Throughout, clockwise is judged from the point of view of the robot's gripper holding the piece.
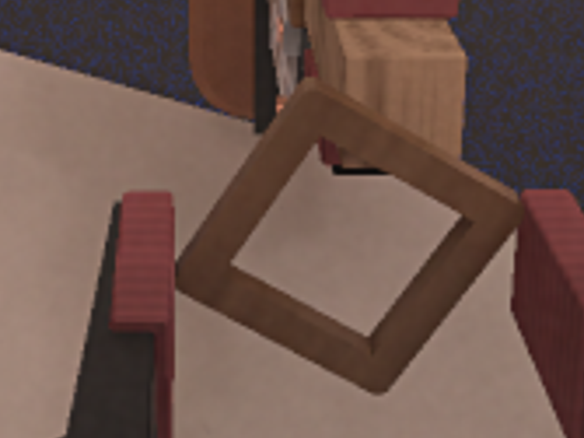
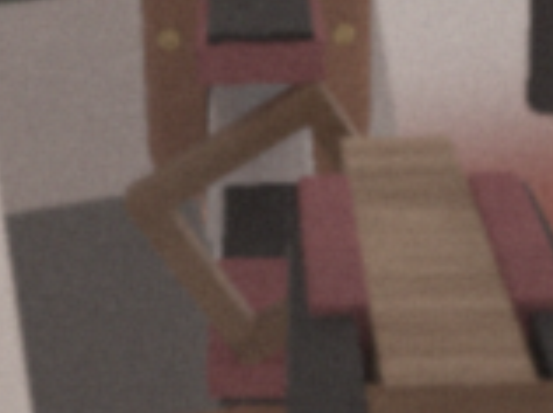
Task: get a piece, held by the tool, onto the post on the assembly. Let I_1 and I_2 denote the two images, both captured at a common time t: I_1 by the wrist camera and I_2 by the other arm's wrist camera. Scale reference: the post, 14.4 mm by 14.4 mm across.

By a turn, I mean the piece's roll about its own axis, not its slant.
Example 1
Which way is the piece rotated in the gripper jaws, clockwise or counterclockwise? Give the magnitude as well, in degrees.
clockwise, 31.6°
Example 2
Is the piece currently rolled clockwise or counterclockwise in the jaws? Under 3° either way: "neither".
clockwise
